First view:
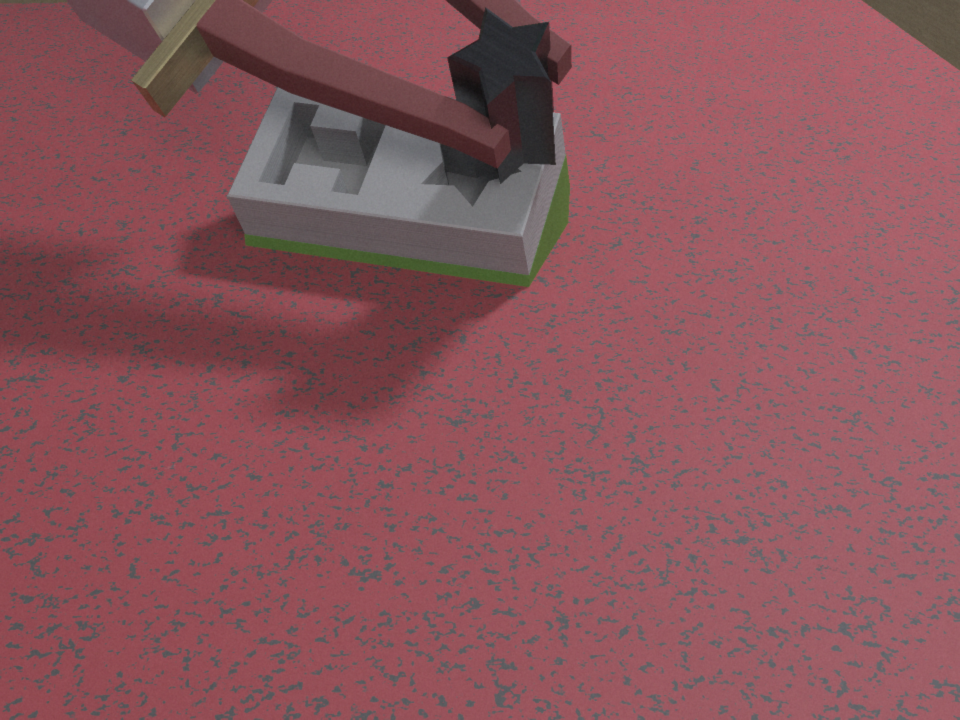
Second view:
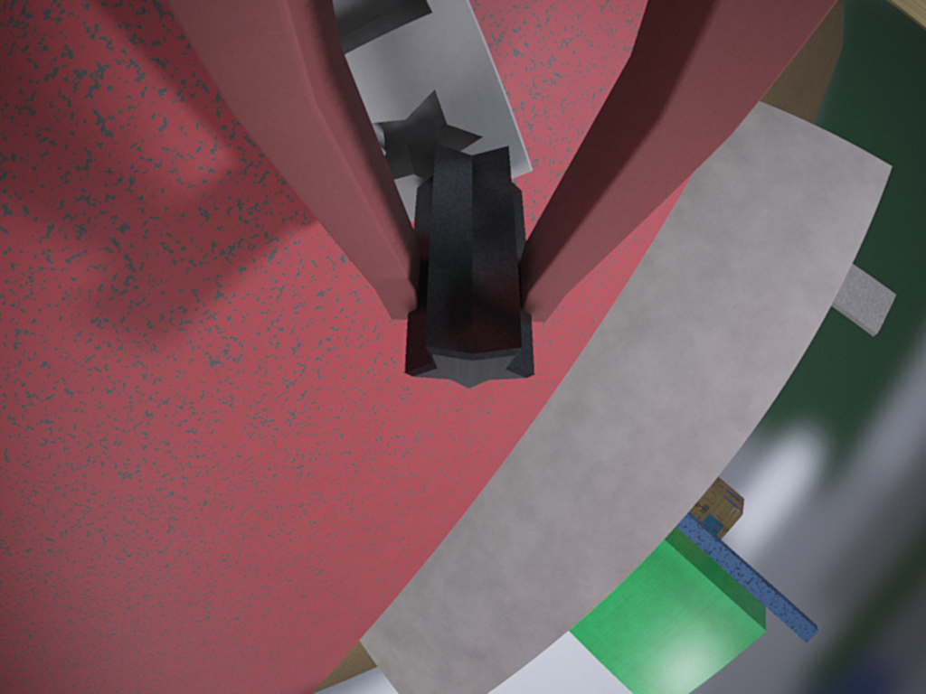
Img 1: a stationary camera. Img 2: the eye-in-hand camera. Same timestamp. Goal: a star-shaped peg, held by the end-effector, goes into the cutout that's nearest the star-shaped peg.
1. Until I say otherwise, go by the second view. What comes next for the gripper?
Tilt the star-shaped peg's tail end 14° to the right and 9° nearer to the camera, pivoting on its tip. Roll it 21° anticlockwise, as seen from its tail end. Shift the star-shaped peg 11 mm to the left and 13 mm nearer to the camera. Then slide it straight in.
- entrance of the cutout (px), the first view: (470, 165)
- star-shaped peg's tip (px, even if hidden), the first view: (514, 141)
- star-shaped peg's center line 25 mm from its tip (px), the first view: (510, 108)
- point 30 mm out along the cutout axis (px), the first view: (457, 105)
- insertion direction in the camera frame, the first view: [0.14, 0.52, 0.84]
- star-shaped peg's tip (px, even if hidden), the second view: (470, 174)
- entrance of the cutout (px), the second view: (420, 146)
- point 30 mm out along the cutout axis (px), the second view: (436, 208)
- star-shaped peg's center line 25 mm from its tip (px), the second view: (470, 241)
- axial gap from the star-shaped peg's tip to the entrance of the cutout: 4 mm
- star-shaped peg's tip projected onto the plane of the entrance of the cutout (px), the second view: (467, 167)
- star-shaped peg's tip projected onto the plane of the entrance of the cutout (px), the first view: (516, 148)
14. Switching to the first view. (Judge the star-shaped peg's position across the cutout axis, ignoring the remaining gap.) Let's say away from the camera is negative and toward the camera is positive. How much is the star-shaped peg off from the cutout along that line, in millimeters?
-3 mm
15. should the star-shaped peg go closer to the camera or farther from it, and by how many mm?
closer to the camera, 3 mm
